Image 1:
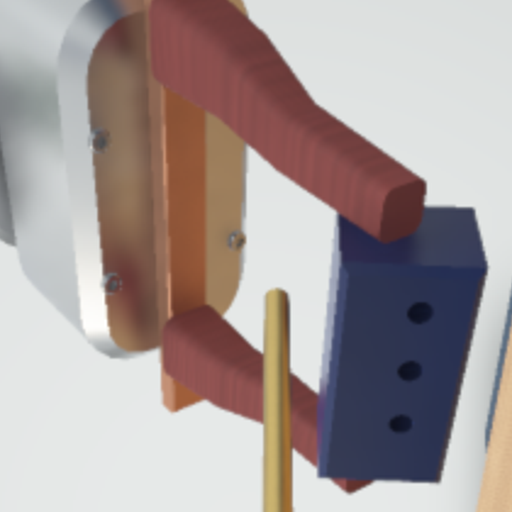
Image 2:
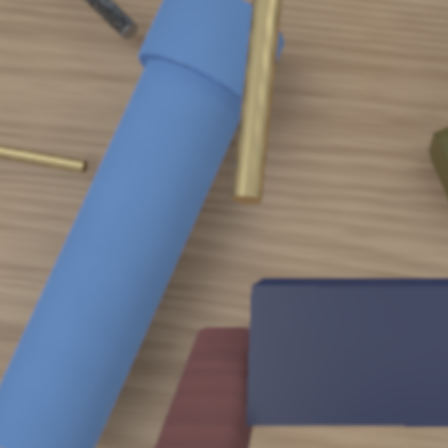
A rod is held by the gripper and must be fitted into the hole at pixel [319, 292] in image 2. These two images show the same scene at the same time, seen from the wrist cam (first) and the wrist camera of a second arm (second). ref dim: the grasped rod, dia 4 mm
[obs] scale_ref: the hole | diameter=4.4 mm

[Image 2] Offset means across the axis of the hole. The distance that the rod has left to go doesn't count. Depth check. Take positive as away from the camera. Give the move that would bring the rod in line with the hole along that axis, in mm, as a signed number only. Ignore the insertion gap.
+23
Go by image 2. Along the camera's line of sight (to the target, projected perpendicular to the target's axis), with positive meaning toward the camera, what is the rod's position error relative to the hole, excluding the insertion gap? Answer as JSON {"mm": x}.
{"mm": 23}
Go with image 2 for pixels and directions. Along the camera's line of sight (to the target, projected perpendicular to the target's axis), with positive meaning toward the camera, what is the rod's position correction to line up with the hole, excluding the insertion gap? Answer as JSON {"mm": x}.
{"mm": -23}
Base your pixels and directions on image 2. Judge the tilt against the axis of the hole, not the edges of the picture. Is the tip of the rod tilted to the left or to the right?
The tip is tilted to the left.
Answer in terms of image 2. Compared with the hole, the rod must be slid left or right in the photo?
Right
